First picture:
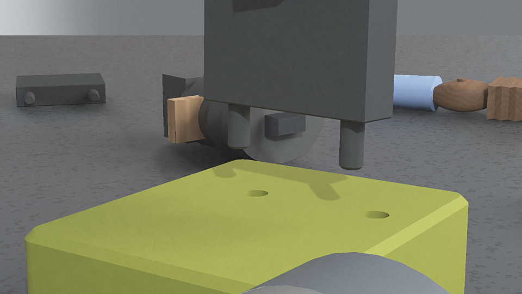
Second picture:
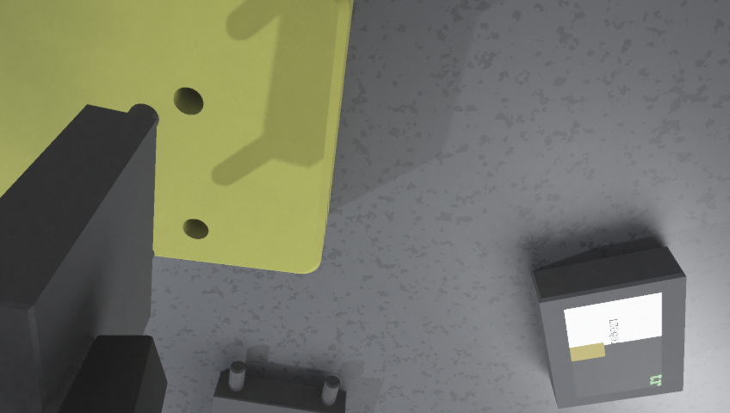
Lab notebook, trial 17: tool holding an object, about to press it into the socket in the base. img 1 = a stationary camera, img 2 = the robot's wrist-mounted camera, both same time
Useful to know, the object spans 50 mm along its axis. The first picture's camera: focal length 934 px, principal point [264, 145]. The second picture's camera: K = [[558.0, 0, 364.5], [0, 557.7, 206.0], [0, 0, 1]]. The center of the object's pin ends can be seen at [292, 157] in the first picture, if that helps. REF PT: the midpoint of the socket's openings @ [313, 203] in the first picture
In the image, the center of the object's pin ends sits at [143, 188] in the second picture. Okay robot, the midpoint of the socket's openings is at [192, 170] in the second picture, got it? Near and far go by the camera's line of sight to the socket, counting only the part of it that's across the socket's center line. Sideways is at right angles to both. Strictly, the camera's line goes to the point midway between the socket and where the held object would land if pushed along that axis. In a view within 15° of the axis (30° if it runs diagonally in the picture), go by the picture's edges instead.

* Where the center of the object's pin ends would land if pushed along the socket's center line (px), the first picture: [291, 207]
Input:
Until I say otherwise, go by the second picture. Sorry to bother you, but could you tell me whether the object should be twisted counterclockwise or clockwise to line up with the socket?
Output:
Counterclockwise
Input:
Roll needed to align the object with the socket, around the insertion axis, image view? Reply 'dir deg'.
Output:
ccw 6.3
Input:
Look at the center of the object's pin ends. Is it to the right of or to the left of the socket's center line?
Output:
Left
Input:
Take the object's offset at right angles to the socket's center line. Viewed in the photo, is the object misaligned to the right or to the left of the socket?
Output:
Left
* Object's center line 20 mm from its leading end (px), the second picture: [103, 259]
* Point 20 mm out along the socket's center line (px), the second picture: [159, 229]
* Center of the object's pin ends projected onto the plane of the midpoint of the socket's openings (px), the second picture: [164, 157]
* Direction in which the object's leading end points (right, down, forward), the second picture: [0.00, -0.58, 0.81]
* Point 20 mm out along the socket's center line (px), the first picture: [314, 115]
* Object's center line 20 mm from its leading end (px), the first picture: [294, 65]
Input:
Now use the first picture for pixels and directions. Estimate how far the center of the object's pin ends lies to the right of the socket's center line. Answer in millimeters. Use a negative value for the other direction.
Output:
-4.8
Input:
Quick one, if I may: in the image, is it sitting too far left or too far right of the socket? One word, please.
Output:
left
